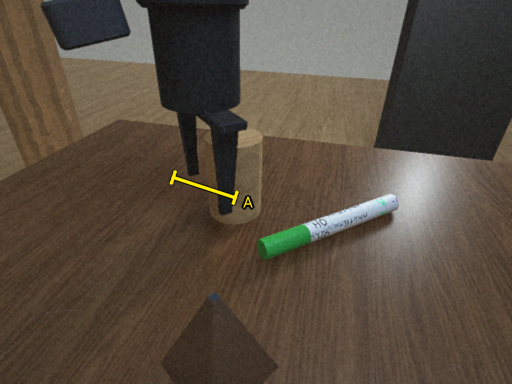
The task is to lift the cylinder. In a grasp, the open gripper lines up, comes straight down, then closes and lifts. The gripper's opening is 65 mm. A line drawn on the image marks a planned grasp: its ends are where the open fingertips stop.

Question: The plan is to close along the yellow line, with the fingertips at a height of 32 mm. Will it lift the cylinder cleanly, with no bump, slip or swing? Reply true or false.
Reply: false
